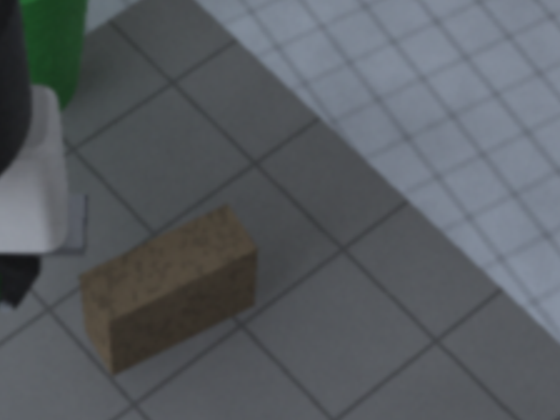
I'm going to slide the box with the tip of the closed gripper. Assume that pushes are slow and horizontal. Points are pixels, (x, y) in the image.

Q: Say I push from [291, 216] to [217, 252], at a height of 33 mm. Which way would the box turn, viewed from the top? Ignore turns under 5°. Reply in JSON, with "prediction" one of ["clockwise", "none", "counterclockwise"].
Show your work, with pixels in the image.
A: In the image, it goes mostly left.
The center of mass is at [169, 290]. Projected to the push's height, it's at [169, 275].
The push's line passes through the center of mass.
Pushing left, through the center of mass, slides it with almost no turn.
Answer: {"prediction": "none"}
